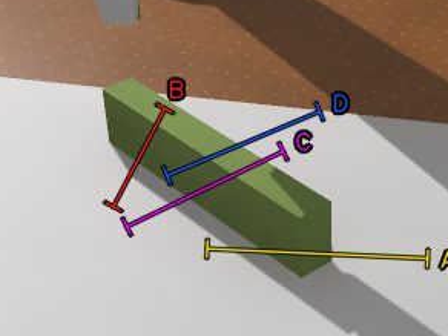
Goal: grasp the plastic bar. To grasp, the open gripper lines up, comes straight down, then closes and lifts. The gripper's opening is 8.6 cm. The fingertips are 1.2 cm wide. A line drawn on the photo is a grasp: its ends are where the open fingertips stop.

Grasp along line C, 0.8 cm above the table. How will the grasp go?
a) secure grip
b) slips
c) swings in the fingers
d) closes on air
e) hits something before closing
a
